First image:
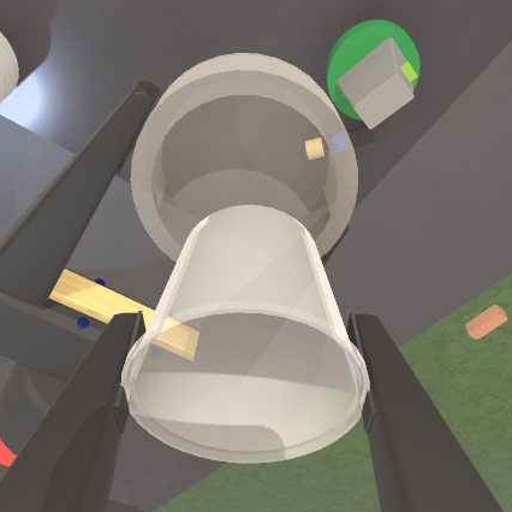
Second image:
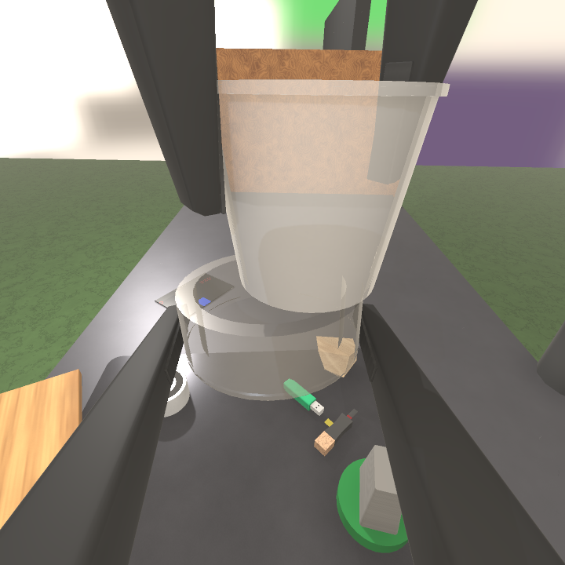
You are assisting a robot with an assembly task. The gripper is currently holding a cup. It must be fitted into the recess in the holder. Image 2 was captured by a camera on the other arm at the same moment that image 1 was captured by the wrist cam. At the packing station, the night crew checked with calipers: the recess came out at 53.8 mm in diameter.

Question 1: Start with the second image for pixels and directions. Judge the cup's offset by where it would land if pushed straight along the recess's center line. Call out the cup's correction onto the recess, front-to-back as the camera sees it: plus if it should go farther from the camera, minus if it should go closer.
+14 mm

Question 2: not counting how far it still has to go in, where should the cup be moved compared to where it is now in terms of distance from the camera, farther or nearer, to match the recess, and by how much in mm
farther, 14 mm

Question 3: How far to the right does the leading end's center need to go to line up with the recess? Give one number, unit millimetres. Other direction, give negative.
-12

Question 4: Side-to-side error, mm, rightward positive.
12 mm

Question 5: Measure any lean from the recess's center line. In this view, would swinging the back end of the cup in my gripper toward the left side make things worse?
No

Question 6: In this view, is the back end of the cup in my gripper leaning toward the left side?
No

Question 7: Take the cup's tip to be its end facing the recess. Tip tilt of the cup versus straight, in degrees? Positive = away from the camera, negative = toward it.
+5°
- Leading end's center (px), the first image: (250,263)
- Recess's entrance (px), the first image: (244,192)
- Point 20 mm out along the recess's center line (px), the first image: (244,224)
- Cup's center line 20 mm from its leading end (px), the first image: (248,309)
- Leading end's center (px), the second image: (306,273)
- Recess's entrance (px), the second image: (270,282)
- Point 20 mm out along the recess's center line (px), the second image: (267,228)
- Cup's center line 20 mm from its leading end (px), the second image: (310,209)
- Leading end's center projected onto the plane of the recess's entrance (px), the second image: (306,300)
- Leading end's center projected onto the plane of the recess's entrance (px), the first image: (250,247)
